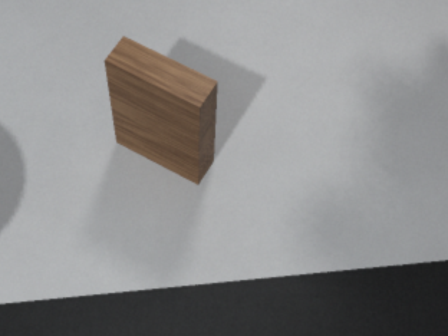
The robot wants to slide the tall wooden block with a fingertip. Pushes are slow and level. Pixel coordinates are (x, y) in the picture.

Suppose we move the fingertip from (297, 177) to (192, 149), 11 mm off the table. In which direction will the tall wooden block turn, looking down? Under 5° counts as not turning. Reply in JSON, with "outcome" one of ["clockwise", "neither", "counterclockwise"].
{"outcome": "neither"}

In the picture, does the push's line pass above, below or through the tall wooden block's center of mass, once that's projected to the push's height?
Through it

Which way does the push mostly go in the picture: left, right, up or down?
left
